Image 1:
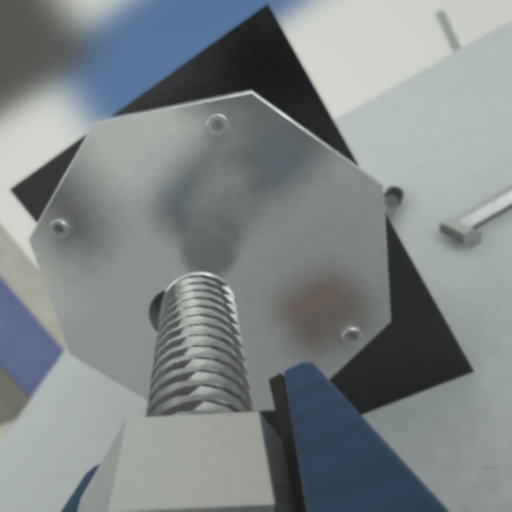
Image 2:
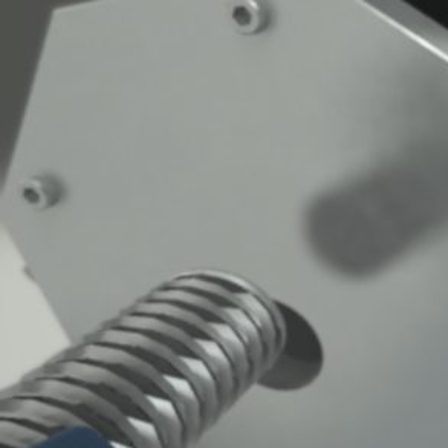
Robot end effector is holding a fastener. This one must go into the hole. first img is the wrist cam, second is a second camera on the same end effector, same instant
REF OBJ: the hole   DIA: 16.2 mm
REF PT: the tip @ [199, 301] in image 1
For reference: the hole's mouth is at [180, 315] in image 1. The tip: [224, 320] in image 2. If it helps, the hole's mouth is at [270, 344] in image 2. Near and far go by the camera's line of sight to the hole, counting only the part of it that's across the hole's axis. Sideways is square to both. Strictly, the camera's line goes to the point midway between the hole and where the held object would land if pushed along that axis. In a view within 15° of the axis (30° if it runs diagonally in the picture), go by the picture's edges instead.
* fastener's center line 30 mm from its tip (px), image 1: [199, 425]
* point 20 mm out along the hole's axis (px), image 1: [166, 373]
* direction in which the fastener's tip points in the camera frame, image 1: [0.00, -0.34, 0.94]
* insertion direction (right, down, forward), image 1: [0.10, -0.32, 0.94]
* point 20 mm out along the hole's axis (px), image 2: [145, 445]
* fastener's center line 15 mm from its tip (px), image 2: [121, 406]
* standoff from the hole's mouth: 11.6 mm
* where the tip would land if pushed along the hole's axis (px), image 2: [290, 273]
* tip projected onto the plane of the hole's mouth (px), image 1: [203, 274]
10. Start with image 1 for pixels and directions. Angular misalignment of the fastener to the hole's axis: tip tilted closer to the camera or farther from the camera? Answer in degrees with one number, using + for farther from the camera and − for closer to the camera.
0
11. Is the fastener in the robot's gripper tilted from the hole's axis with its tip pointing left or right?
left
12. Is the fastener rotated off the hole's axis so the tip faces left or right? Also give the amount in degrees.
left, 6°
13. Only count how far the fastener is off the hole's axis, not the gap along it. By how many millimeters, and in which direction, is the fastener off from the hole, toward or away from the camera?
12.9 mm toward the camera
